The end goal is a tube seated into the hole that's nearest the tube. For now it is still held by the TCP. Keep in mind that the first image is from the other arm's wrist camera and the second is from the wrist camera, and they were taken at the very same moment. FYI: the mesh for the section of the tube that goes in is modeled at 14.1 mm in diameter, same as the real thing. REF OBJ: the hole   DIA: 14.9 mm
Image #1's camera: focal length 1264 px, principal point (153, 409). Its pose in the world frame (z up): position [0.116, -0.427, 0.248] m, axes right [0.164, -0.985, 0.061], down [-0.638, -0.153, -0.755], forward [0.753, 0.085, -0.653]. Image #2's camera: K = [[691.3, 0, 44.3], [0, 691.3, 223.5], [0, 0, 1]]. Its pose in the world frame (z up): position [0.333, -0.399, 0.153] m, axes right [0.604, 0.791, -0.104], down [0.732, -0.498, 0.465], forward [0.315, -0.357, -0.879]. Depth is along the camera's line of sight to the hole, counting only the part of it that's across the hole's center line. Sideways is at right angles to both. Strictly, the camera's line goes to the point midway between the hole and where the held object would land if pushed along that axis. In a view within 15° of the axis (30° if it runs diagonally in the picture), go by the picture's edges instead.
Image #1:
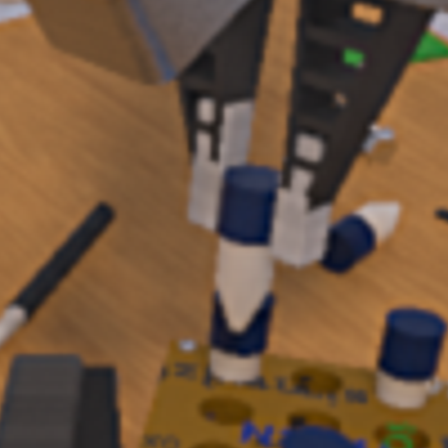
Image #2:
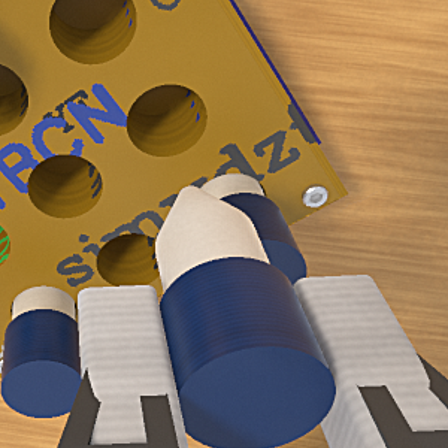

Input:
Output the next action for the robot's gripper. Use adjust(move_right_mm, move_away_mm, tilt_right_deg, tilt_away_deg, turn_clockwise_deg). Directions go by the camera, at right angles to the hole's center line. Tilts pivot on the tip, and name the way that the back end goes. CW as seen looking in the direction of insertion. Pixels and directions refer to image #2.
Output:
adjust(-0.1, 0.0, 0, 0, 0)
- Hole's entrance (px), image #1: (226, 410)
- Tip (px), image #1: (237, 327)
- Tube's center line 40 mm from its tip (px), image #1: (256, 180)
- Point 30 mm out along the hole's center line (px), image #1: (239, 310)
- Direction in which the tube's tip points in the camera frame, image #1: [-0.08, 0.85, 0.52]
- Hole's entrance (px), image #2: (166, 121)
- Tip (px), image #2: (189, 195)
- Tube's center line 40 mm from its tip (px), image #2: (253, 397)
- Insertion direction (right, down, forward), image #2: [0.01, -0.58, 0.82]
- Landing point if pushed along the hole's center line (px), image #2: (167, 121)
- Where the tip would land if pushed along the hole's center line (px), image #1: (225, 410)
